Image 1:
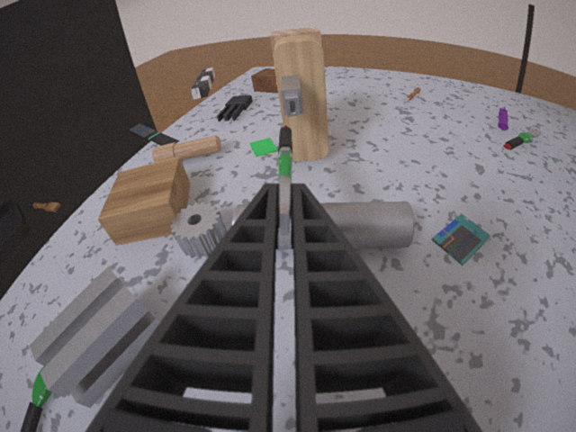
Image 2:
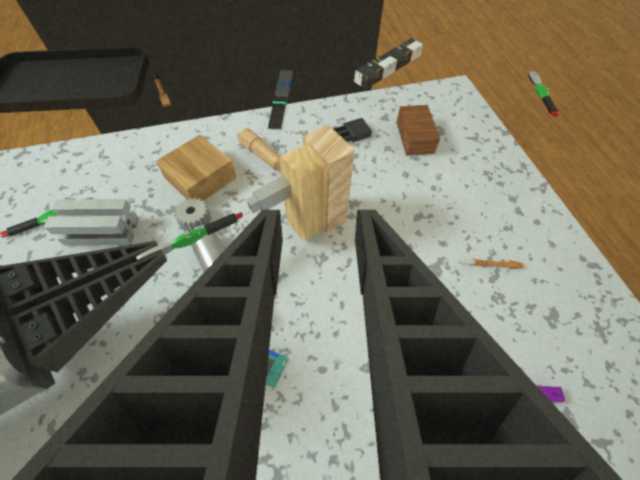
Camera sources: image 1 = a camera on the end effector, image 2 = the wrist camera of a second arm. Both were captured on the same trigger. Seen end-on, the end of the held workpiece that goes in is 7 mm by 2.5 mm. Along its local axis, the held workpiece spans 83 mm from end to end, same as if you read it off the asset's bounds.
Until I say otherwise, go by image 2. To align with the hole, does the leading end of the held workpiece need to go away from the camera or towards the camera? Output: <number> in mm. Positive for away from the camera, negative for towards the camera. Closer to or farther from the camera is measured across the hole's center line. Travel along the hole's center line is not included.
-12
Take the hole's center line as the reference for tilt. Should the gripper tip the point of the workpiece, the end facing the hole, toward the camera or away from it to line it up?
Toward the camera
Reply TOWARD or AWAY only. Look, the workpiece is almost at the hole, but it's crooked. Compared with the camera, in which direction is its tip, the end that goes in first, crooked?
AWAY
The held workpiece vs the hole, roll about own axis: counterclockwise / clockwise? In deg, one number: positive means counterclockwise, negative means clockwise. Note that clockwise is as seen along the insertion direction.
-7
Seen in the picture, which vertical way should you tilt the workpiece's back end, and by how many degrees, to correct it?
Down, 5°
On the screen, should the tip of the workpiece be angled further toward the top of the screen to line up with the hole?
Yes
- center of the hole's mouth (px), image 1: x=292, y=107
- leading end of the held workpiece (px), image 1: x=285, y=131
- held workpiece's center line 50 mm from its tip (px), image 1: x=285, y=173
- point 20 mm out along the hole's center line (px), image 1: x=293, y=122
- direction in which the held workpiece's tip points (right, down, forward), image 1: [0.00, -0.56, 0.83]
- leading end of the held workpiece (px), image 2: x=242, y=214
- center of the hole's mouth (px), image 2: x=249, y=206
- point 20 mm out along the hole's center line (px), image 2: x=227, y=219
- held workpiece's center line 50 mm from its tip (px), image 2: x=182, y=241
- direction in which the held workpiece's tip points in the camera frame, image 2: [0.79, -0.42, 0.44]
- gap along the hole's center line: 6 mm
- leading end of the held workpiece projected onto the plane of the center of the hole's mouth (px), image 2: x=248, y=211
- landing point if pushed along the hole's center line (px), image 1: x=285, y=126
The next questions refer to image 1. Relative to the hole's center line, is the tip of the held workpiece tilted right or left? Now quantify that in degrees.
0°
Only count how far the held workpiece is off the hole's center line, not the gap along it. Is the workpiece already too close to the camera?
No
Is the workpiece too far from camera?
Yes
